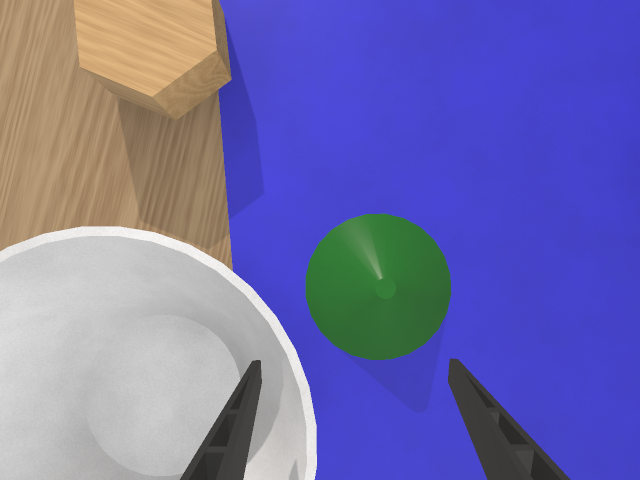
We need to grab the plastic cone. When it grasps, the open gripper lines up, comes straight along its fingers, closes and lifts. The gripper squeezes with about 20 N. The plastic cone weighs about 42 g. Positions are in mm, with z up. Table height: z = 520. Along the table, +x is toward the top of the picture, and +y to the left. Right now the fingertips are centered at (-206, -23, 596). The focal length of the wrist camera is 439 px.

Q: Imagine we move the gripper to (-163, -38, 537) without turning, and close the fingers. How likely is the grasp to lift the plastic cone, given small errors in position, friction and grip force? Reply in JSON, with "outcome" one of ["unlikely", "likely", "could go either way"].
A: {"outcome": "unlikely"}

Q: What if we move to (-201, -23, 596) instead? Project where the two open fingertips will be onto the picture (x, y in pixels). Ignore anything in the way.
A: (261, 356) and (448, 354)

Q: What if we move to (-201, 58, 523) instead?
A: (122, 327) and (247, 326)

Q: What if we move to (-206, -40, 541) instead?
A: (315, 344) and (452, 342)

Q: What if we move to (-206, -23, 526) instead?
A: (281, 338) and (408, 337)
